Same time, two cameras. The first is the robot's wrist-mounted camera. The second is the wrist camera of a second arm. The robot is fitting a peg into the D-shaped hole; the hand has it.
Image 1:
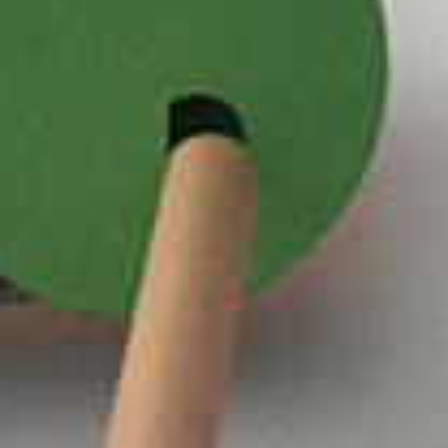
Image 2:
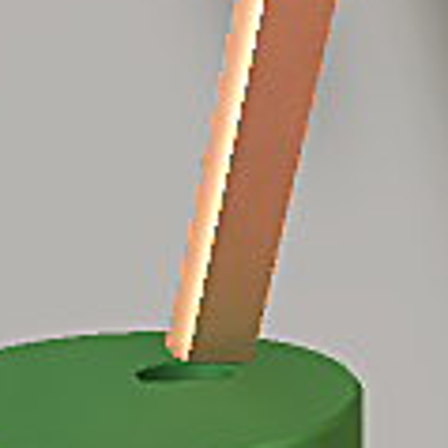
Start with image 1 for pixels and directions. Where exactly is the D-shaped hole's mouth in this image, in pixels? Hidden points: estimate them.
(197,145)
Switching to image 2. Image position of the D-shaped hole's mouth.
(185,372)
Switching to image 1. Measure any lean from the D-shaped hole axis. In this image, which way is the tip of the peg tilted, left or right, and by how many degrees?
Right, 12.3 degrees
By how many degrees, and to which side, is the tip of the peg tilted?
12.3° to the right
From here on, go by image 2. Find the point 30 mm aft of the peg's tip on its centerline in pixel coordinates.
(269,76)
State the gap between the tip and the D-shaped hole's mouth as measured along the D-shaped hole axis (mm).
1.8 mm
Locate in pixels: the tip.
(209,351)
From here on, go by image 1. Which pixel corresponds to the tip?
(211,176)
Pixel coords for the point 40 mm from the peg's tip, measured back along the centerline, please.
(164,421)
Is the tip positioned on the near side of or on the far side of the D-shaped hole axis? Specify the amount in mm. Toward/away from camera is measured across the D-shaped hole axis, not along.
Far side, 2.8 mm
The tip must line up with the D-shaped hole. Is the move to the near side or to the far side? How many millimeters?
Near side, 2.8 mm
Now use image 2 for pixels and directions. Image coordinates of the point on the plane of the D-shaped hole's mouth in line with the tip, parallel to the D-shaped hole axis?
(209,368)
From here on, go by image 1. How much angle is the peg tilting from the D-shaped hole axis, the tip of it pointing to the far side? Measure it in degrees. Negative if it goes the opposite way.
-10.9
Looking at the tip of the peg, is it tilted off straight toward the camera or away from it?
Toward
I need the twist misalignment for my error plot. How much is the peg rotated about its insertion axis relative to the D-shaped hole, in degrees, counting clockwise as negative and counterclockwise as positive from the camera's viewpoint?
25.0°
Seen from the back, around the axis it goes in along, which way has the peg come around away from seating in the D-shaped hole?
Counterclockwise
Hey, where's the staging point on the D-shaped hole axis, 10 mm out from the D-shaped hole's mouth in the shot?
(204,174)
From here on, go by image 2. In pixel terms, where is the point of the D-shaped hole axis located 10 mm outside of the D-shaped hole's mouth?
(180,278)
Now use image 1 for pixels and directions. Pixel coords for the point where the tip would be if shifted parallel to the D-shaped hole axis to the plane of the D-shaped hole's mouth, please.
(210,171)
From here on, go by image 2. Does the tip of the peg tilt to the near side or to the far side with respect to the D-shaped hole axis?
Far side
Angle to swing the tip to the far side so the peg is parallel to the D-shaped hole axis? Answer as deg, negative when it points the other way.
-9.5
